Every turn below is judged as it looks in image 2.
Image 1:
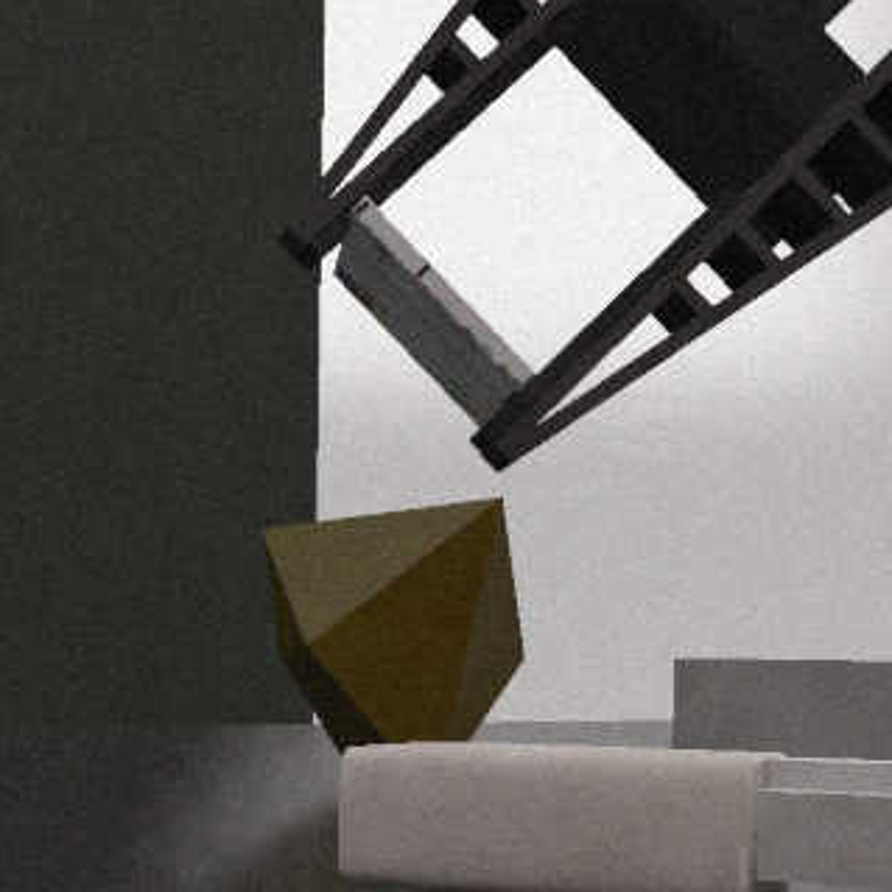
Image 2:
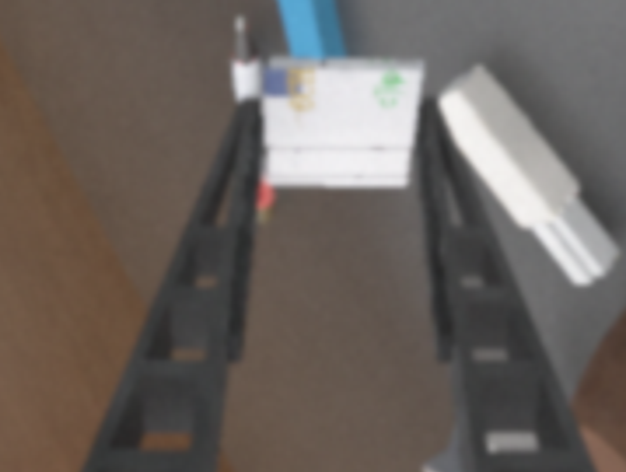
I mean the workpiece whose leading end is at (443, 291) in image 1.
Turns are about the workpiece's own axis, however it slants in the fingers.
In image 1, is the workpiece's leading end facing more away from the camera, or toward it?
Toward
